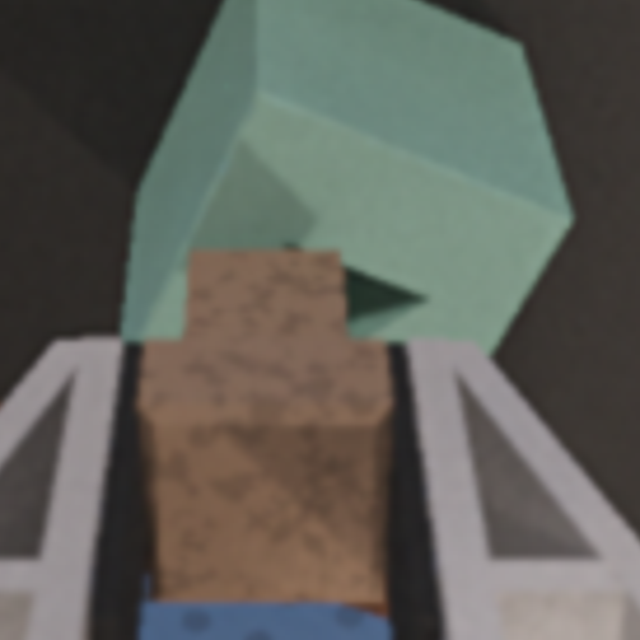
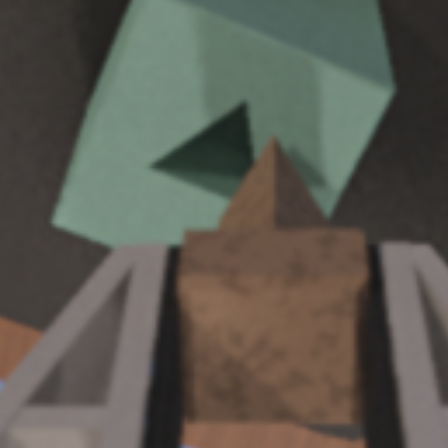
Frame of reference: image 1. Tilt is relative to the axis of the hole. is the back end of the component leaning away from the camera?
no
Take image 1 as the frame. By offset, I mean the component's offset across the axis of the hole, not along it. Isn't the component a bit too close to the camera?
Yes
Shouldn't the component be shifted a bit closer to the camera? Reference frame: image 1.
No
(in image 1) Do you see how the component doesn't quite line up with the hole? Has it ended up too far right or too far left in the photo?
It's ended up too far left.
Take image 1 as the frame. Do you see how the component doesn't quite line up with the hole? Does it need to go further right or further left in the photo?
It needs to go further right.
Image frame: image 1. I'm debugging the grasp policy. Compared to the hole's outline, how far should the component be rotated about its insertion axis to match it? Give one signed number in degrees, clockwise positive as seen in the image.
24°
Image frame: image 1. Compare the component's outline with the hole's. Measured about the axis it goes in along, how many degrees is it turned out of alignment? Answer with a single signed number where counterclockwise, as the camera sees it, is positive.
+24 degrees
